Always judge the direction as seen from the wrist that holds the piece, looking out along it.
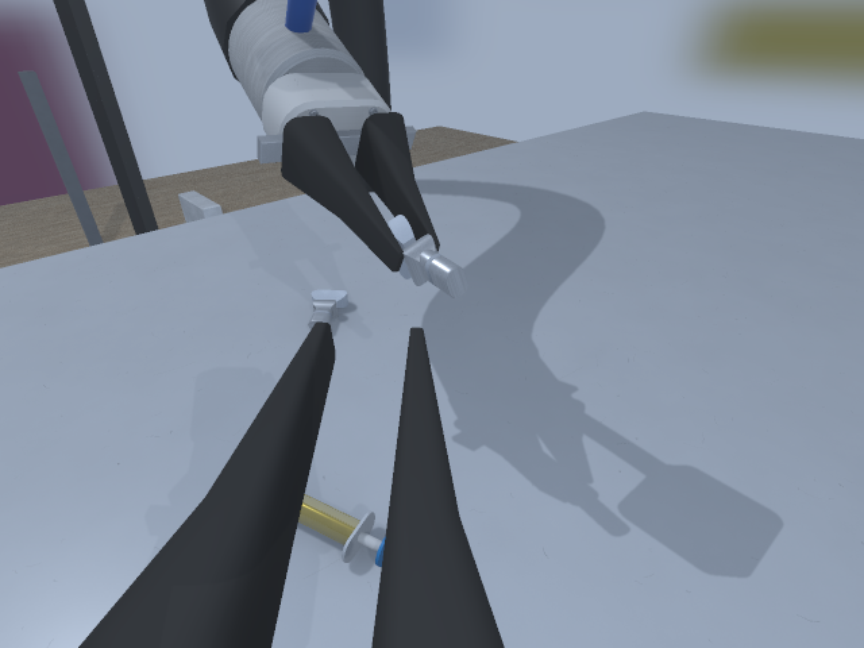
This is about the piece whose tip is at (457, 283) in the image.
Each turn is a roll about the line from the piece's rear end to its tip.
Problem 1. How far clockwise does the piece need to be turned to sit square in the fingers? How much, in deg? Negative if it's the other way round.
-23

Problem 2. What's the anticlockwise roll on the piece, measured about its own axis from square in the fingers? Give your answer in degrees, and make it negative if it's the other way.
-23
